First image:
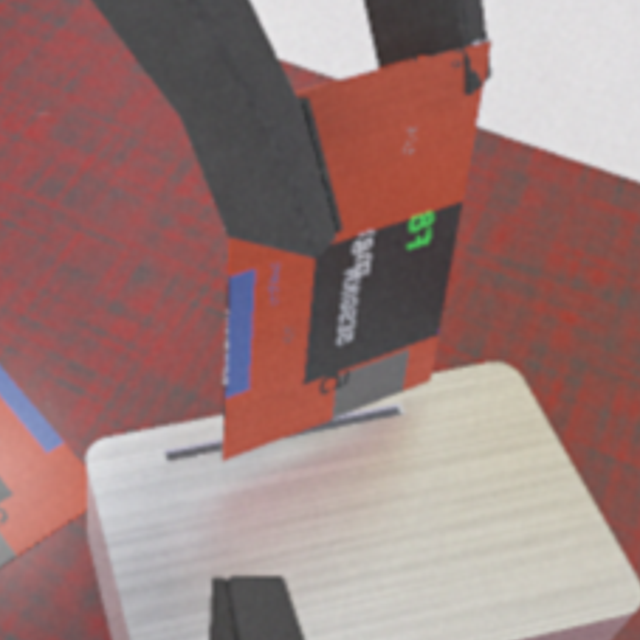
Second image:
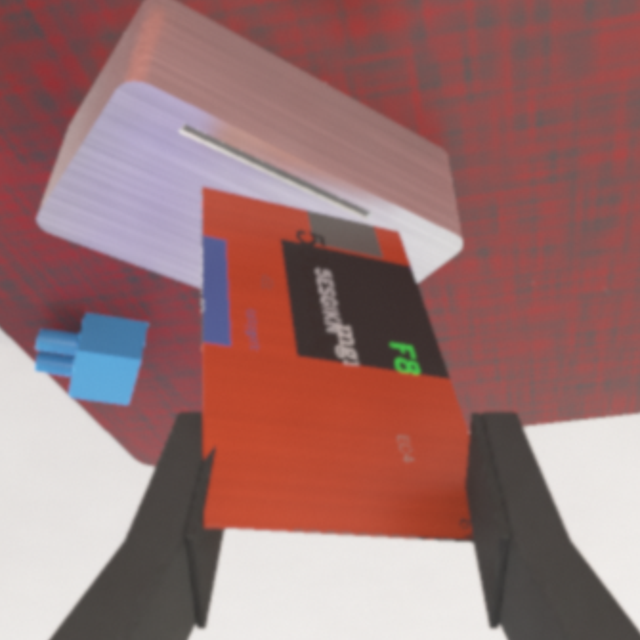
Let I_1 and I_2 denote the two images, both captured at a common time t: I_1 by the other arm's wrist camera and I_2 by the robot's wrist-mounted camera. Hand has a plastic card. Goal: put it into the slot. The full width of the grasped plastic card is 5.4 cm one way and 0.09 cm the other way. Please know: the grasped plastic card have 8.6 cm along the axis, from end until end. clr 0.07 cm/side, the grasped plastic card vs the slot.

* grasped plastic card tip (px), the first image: (329, 419)
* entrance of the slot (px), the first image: (285, 432)
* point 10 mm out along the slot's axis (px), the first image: (291, 408)
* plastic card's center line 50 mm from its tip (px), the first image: (350, 236)
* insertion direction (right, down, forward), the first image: [0.00, 0.66, 0.75]
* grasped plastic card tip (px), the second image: (305, 210)
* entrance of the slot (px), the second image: (282, 175)
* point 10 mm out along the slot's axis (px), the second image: (280, 204)
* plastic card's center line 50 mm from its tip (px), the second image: (334, 362)
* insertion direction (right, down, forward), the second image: [-0.03, -0.73, 0.68]
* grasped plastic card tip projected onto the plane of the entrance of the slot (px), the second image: (305, 193)
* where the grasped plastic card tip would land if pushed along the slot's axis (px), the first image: (325, 433)
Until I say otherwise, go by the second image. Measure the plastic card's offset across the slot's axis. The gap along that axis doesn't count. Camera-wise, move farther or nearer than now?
Nearer
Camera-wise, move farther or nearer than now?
Nearer
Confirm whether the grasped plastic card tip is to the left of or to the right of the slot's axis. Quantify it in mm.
right, 6.1 mm
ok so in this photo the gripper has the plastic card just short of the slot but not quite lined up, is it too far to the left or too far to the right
too far to the right
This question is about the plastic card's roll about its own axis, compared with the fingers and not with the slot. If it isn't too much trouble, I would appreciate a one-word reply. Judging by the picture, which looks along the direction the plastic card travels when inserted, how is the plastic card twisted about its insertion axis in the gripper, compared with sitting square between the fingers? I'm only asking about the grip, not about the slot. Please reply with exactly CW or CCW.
CW
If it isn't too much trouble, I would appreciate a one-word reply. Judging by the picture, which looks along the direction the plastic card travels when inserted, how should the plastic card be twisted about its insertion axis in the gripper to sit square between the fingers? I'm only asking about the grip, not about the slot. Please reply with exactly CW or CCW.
CCW
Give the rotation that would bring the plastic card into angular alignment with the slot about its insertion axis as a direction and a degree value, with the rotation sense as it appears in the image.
clockwise 12 deg
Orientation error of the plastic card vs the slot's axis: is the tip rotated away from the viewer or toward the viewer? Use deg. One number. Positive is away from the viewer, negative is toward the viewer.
+10
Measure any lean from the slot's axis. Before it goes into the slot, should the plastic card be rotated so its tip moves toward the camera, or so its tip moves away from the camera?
It should be rotated so its tip moves toward the camera.
